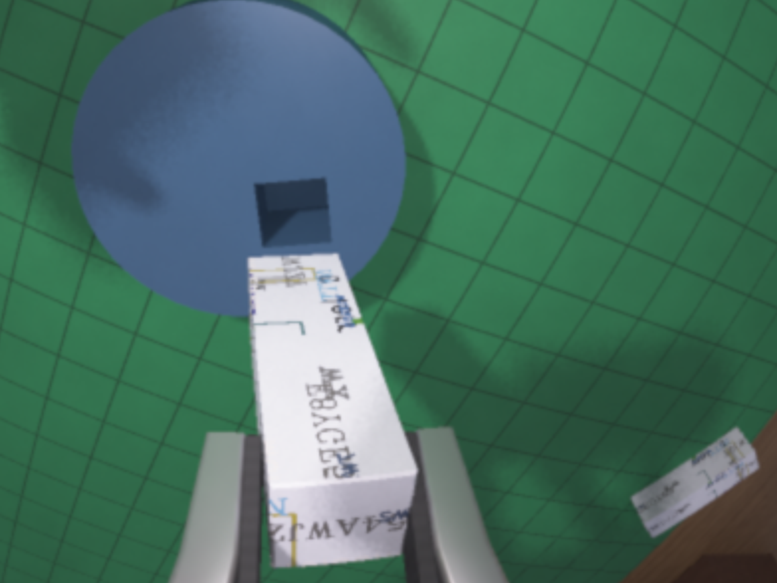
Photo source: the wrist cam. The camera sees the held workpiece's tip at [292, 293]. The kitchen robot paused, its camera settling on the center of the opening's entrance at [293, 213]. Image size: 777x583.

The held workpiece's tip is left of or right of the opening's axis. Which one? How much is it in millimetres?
Right, 1 mm
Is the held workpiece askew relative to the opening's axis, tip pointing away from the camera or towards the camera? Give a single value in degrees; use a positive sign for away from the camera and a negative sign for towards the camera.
1
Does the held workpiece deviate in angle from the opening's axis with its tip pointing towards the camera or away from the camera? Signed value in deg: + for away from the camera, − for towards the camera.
1
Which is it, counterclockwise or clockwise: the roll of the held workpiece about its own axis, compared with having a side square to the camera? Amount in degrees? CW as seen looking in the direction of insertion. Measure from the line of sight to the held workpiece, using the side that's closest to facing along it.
Clockwise, 10 degrees
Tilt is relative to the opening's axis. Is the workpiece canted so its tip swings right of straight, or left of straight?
Left
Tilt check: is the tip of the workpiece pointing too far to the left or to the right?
left
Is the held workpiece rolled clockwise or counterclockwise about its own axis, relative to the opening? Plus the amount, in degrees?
Clockwise, 6 degrees
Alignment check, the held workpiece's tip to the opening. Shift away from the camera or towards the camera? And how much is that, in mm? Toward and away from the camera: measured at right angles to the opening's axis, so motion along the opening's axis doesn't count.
Away, 1 mm
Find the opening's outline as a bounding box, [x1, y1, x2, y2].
[253, 177, 331, 248]
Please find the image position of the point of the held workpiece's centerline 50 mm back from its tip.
[328, 466]
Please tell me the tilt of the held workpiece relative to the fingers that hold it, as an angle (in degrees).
16 degrees
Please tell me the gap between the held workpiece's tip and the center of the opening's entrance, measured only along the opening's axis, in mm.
42 mm
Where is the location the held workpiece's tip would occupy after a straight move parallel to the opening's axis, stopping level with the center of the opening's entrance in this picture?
[295, 211]
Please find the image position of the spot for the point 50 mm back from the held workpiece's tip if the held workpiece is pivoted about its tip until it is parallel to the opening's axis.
[285, 472]
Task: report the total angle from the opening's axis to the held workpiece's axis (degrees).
7 degrees
